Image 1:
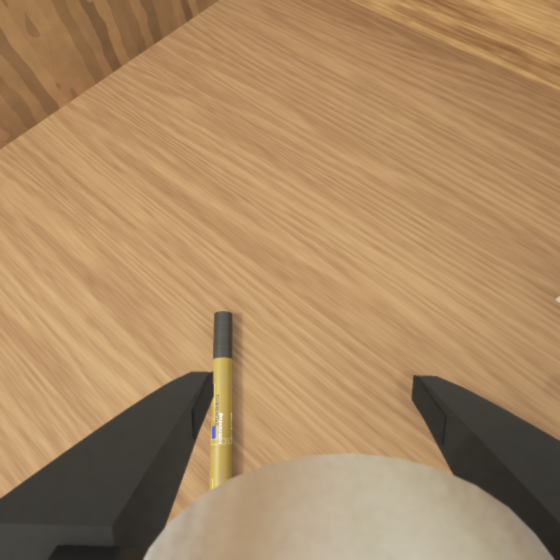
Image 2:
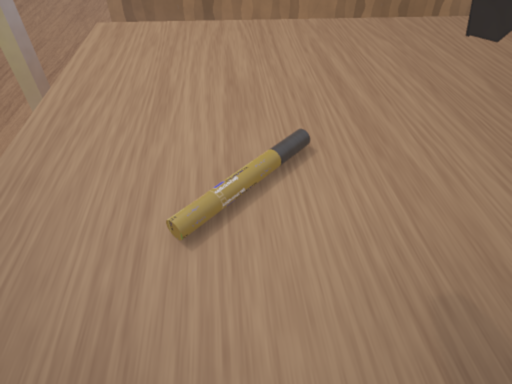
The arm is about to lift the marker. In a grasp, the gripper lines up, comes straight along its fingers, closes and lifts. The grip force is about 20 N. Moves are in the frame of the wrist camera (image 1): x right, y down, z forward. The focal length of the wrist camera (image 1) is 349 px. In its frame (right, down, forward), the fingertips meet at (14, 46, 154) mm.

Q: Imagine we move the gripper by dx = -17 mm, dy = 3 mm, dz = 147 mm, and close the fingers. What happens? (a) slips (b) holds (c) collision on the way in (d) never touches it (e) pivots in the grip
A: c

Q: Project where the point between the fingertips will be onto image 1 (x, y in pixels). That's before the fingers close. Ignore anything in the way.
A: (277, 337)

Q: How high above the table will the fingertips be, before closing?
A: 7 mm
